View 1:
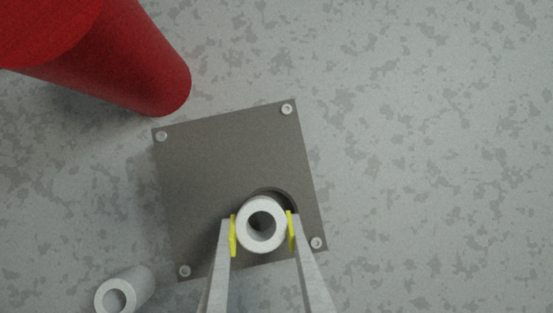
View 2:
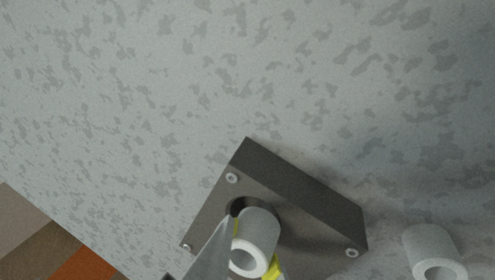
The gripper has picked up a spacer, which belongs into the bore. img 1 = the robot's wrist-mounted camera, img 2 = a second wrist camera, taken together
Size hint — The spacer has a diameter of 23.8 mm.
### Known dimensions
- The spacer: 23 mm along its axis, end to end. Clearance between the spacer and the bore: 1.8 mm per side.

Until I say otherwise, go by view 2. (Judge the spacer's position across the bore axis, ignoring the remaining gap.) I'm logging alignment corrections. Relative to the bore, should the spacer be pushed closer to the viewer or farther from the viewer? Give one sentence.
It should be pushed closer to the viewer.

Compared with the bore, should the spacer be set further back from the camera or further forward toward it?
Further forward

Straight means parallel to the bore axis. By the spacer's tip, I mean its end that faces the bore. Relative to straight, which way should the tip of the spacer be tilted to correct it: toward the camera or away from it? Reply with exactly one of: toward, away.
toward

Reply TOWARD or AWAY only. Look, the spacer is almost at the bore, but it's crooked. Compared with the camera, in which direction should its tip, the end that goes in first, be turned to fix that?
TOWARD

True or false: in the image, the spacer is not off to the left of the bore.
True

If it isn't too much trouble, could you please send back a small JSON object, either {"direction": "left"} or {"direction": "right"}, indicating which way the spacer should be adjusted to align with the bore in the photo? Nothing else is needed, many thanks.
{"direction": "left"}

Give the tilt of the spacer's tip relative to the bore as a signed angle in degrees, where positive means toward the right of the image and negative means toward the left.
+5°
